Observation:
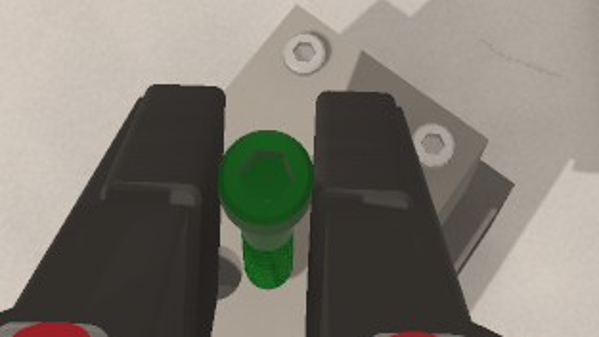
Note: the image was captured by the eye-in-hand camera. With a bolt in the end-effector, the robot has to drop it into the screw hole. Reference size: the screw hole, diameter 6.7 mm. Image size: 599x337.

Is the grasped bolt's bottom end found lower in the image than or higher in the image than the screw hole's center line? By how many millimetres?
0 mm
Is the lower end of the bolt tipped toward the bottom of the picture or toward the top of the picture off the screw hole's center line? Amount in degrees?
0°
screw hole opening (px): [215, 272]
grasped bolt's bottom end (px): [268, 265]
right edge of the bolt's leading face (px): [292, 265]
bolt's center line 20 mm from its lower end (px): [267, 224]
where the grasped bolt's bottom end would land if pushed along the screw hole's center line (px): [268, 270]
